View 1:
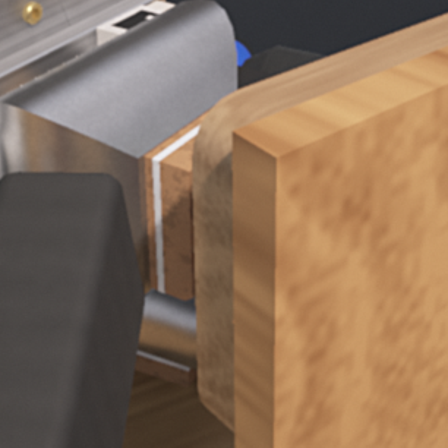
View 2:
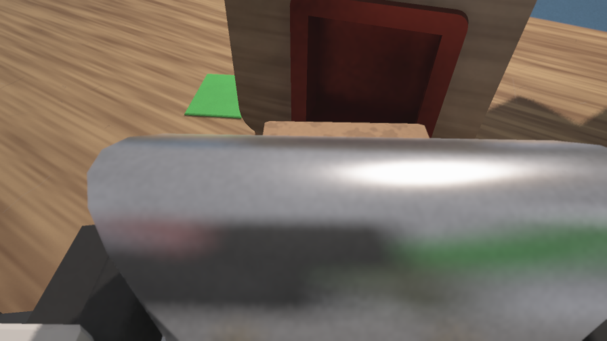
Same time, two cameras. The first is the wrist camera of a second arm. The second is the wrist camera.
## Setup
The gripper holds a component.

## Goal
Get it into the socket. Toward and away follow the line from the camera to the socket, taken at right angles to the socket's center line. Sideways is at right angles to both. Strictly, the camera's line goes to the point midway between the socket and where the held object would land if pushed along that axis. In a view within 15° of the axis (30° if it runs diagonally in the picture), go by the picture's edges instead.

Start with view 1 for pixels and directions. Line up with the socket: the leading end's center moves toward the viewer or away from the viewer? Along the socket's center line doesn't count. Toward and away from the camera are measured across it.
toward
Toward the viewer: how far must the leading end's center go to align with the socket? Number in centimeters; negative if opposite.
0.48
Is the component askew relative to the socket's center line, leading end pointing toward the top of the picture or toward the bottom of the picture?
up
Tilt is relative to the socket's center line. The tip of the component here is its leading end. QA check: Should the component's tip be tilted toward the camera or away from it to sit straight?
The tip should be tilted 13° toward the camera.
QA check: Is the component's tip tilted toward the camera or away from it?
The tip is tilted 13° away from the camera.
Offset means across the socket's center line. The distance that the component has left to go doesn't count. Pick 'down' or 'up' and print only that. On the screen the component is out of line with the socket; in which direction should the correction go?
up
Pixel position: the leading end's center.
[232, 201]
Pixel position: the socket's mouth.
[323, 220]
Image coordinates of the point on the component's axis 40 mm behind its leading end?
[70, 147]
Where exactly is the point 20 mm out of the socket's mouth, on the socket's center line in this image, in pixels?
[250, 174]
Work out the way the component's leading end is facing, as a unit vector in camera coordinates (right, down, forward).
[0.88, 0.20, -0.43]
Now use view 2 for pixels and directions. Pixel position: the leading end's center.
[337, 174]
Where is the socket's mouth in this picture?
[363, 84]
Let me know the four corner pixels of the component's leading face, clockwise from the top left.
[269, 121], [417, 123], [390, 216], [275, 214]
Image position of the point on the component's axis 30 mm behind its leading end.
[349, 319]
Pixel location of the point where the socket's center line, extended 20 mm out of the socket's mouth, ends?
[342, 132]
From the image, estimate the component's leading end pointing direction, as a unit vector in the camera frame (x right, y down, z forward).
[0.01, -0.69, 0.72]
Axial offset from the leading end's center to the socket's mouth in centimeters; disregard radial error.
2.43 cm
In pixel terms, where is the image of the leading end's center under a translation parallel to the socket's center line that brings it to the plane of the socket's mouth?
[362, 111]
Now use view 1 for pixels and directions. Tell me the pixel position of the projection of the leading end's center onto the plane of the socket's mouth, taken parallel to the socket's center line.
[318, 259]
